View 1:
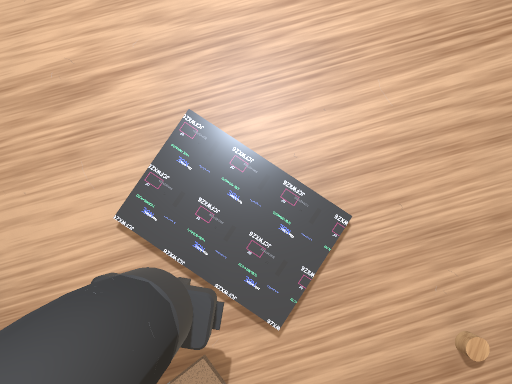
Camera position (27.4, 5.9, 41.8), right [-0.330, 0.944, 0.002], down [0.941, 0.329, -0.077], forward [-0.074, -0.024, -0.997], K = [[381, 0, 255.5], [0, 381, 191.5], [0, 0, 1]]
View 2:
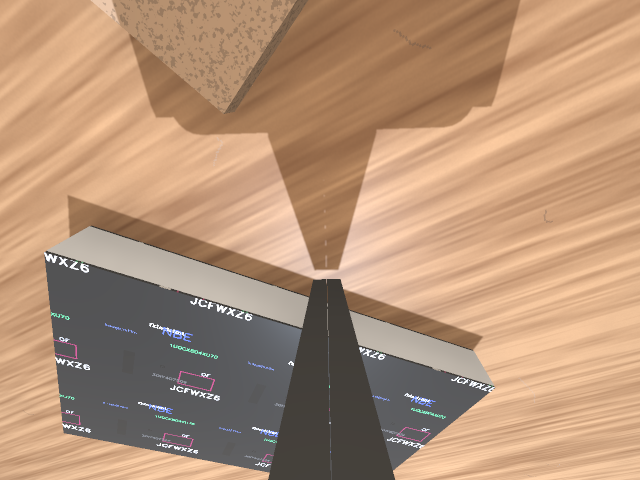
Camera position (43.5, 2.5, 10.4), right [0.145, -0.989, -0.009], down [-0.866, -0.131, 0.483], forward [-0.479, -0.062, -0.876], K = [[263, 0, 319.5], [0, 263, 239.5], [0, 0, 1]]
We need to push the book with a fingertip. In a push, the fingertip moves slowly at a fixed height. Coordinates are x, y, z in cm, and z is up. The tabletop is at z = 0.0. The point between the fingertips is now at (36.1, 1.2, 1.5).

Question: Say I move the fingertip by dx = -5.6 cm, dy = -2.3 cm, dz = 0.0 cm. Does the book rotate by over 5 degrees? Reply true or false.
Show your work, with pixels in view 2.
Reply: The push goes from (327, 291) to (353, 376).
In view 2, it goes mostly down.
The center of mass is at (264, 392). Projected to the push's height, it's at (263, 397).
The push's line passes right of the center of mass.
Pushing down, right of the center of mass, turns it clockwise.
Answer: true

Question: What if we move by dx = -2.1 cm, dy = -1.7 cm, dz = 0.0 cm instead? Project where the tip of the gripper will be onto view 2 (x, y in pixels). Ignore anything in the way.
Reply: (356, 330)

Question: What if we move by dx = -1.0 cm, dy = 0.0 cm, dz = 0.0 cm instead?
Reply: (323, 308)

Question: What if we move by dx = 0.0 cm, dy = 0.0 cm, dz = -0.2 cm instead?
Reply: (327, 288)

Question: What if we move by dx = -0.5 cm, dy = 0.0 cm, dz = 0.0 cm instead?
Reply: (325, 299)
